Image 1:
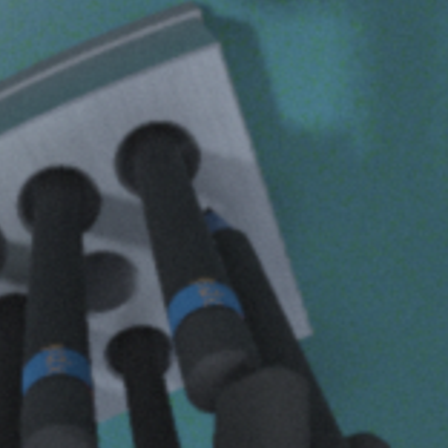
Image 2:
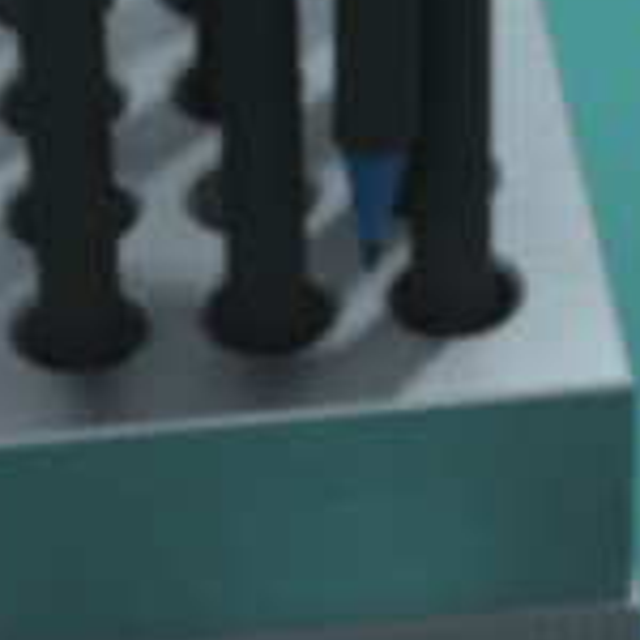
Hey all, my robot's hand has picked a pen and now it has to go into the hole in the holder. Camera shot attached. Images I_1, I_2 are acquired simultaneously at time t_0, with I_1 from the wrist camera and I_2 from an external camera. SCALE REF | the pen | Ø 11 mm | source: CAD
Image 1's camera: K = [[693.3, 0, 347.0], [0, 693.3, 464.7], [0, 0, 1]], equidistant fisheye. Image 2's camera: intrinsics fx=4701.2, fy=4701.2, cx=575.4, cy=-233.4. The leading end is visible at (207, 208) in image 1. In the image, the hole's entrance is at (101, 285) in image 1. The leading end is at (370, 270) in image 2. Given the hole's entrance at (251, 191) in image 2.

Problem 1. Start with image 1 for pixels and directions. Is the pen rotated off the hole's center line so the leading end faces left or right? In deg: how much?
right, 1°
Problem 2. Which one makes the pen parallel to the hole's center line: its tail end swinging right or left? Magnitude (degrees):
right, 1°
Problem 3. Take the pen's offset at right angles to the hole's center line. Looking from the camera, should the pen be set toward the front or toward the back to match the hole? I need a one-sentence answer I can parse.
It should be set toward the back.
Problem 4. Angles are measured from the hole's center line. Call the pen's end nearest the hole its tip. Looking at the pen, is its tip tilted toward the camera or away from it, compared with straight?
away
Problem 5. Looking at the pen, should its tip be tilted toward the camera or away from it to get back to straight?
toward
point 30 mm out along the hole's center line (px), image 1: (108, 355)
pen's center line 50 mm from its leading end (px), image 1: (254, 325)
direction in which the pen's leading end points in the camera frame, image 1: [-0.31, -0.68, 0.66]
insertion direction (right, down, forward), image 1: [-0.32, -0.70, 0.63]
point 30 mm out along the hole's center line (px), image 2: (244, 16)
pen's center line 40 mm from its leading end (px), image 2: (376, 24)
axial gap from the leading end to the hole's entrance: 10.3 mm
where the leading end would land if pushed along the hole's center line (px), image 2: (371, 330)
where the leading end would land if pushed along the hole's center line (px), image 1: (200, 191)
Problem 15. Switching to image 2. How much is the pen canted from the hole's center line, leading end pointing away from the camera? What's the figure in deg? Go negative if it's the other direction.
0
